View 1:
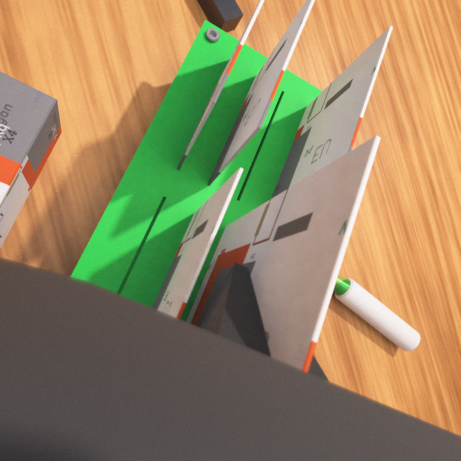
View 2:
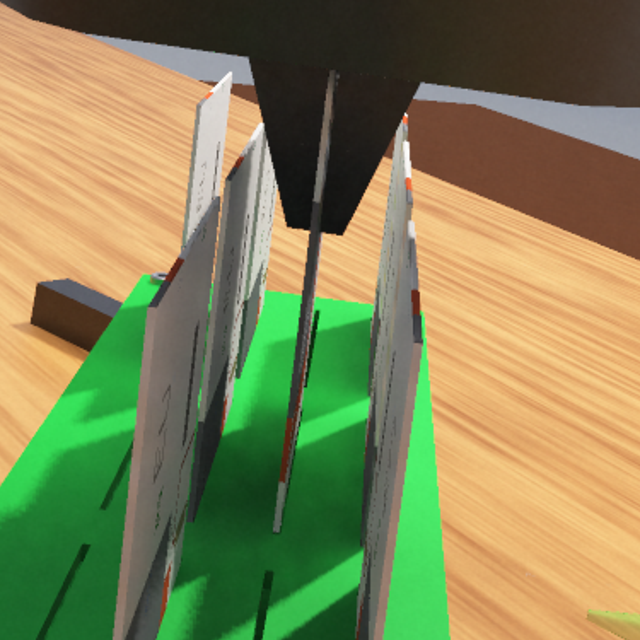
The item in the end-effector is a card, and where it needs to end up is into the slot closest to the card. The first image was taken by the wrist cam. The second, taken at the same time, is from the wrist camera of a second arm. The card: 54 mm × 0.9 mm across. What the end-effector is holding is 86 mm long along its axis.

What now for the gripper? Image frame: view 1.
It's lined up and straight, so slide it straight in.
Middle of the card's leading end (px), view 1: (199, 293)
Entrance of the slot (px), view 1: (199, 293)
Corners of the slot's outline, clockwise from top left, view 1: (224, 228), (227, 230), (171, 365), (168, 364)
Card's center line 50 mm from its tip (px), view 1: (246, 291)
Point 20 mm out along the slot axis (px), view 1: (213, 293)
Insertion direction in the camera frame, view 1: [-0.30, 0.17, 0.94]
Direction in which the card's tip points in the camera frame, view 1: [-0.30, 0.17, 0.94]
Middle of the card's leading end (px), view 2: (288, 463)
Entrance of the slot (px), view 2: (289, 464)
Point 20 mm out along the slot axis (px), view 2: (303, 348)
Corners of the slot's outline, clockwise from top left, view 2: (296, 410), (302, 410), (281, 532), (273, 531)
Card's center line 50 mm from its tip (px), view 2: (325, 167)
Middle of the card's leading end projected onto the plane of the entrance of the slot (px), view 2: (288, 464)
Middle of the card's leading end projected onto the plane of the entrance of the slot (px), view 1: (198, 293)
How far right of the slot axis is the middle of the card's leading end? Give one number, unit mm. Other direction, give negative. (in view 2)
-0.1
